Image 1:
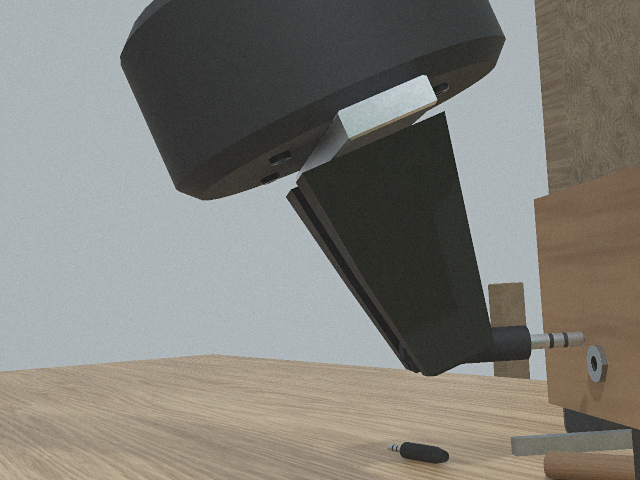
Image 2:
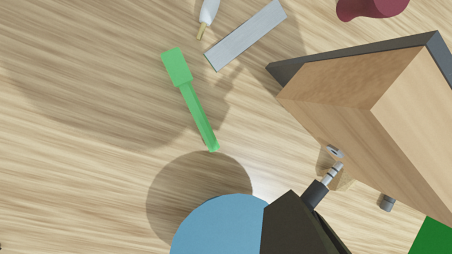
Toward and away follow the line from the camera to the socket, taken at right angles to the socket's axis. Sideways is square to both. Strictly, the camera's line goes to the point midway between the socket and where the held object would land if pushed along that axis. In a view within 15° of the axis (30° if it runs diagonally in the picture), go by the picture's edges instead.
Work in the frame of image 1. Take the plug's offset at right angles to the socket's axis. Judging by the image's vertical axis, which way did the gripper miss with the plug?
Up
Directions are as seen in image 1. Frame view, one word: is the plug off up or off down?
up
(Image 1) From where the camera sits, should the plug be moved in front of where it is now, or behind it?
behind
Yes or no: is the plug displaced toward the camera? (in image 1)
Yes
